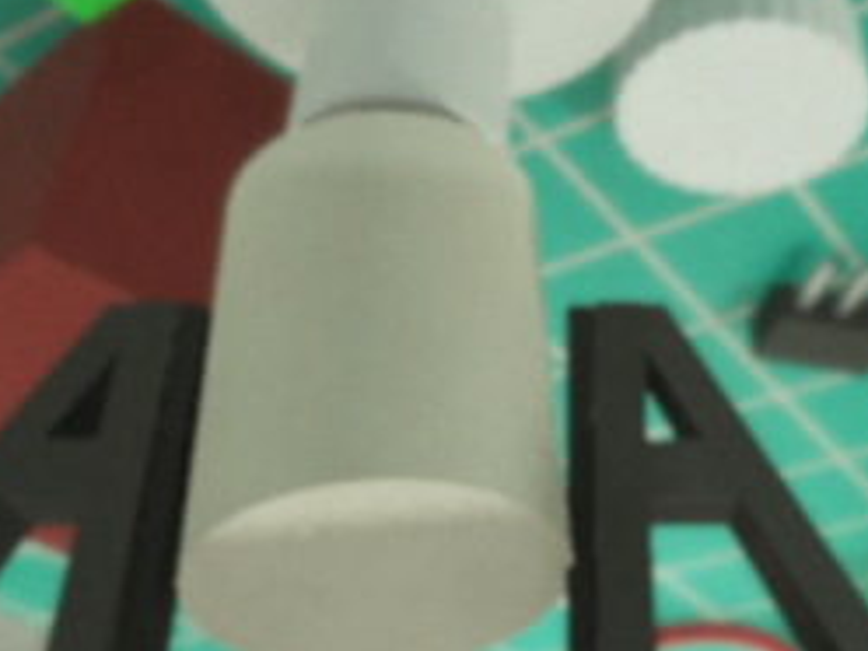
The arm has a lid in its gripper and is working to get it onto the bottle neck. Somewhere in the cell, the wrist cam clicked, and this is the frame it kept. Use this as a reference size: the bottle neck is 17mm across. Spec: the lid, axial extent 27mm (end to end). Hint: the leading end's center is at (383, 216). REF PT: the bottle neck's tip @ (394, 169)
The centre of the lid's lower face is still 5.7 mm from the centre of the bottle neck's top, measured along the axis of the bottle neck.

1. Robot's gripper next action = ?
Swing the lid's back end 5° left and 4° away from the camera, pivoting on its leading end. Shift the lid 1 mm away from the camera. Then guide it straight on.
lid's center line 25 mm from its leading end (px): (379, 545)
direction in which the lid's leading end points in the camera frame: [-0.10, -0.64, 0.77]
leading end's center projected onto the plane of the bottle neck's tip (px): (391, 156)
